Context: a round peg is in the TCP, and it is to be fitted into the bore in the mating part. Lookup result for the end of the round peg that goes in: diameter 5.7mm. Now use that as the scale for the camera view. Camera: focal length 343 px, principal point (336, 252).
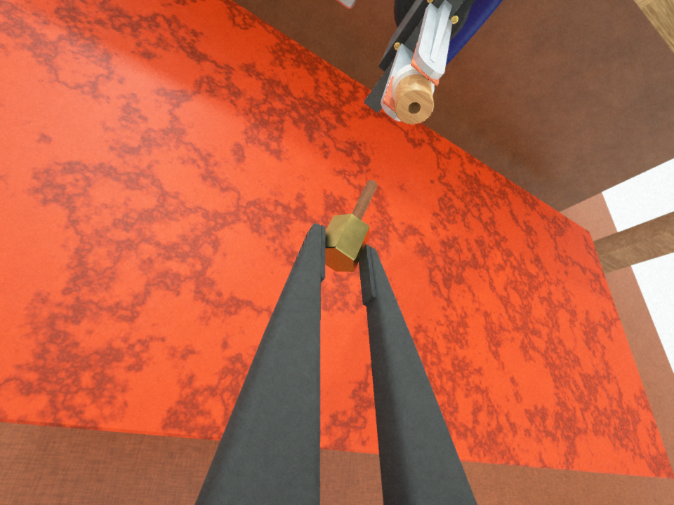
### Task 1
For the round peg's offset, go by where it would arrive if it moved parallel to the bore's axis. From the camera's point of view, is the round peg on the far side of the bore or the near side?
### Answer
The far side
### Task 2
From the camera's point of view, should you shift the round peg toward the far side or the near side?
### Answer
The near side
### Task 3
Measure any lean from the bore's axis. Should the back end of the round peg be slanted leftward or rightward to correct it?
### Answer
It should be slanted rightward.
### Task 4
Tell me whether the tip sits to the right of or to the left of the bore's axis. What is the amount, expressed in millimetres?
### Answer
21.4 mm left
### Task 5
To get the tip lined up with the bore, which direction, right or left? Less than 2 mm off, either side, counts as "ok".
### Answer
Right
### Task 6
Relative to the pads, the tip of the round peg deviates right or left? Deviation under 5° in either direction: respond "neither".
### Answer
Right
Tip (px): (372, 183)
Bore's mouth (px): (414, 108)
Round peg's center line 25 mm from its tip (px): (355, 218)
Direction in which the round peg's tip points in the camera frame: [0.37, -0.77, 0.52]
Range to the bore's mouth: 18.8 cm
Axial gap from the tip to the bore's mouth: 26.8 mm
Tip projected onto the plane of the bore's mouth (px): (373, 150)
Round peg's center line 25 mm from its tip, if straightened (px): (371, 220)
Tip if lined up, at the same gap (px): (417, 141)
